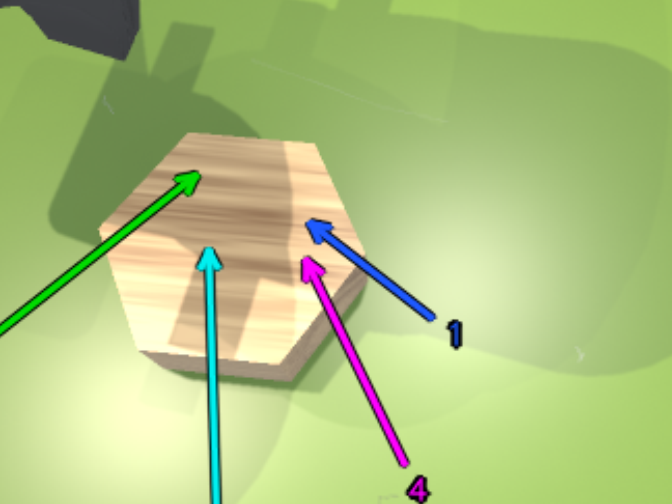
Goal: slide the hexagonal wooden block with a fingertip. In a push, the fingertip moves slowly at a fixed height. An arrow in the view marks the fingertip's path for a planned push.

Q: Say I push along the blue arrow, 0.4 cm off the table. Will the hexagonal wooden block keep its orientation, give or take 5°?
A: No
